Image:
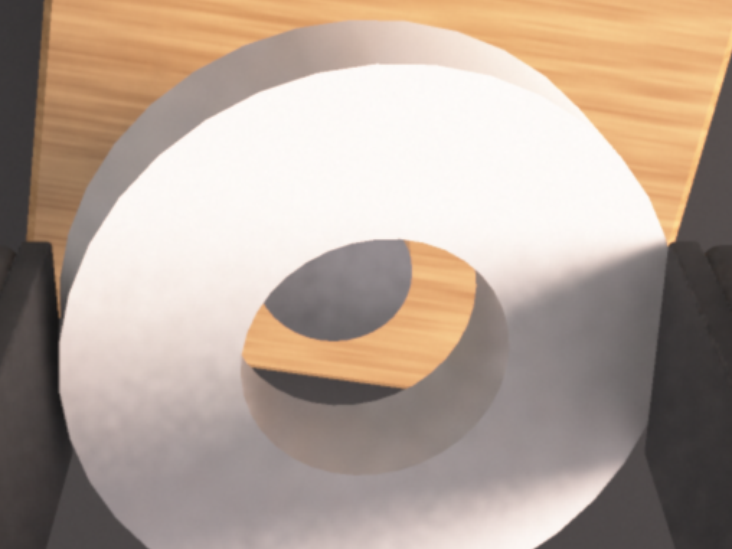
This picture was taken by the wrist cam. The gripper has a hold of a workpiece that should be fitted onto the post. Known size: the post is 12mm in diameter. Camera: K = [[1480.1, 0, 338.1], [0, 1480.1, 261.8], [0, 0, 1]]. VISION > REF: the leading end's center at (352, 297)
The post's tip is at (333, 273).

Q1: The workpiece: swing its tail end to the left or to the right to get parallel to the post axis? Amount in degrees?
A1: left, 9.5°
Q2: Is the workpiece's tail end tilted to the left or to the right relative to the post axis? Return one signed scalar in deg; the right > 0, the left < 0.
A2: +9.5
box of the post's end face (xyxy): [254, 202, 412, 341]
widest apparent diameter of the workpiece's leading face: 579 px
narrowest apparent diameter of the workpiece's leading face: 501 px
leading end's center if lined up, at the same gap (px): (333, 296)
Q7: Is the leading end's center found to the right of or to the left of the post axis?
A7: right
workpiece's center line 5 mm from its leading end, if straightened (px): (353, 331)
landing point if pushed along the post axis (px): (352, 274)
